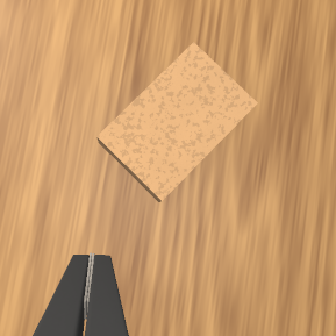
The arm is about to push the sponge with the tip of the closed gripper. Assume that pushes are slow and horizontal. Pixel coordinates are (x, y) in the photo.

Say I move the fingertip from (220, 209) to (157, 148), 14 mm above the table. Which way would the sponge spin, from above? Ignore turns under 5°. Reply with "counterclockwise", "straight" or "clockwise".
clockwise
